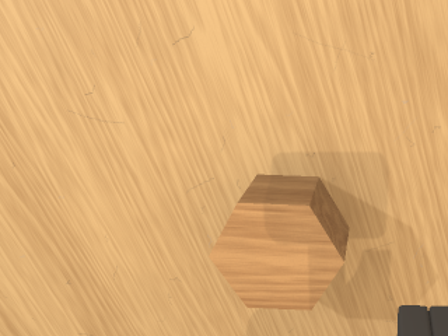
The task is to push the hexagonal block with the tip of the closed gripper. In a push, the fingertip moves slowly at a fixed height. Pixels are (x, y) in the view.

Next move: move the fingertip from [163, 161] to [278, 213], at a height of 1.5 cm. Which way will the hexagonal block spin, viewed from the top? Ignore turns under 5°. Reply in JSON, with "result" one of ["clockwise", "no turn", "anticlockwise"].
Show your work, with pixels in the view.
In the view, it goes mostly right.
The center of mass is at [283, 241].
The push's line passes above the center of mass.
Pushing right, above the center of mass, turns it clockwise.
Answer: {"result": "clockwise"}
